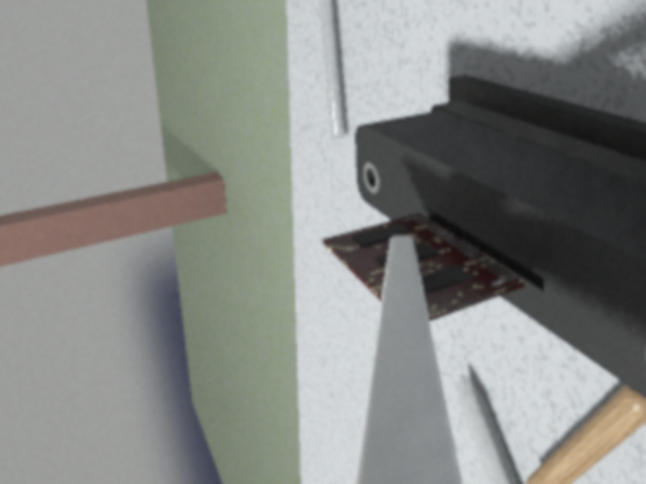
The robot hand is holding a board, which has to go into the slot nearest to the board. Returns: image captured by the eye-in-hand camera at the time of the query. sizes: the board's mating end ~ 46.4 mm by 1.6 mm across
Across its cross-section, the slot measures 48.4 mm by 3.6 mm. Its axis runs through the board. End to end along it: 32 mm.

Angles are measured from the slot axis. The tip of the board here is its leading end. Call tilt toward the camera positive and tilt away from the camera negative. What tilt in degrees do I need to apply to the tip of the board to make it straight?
-2°

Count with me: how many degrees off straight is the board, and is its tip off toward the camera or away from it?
2 degrees, toward the camera.

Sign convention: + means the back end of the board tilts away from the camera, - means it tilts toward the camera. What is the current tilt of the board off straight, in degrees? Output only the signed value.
+2
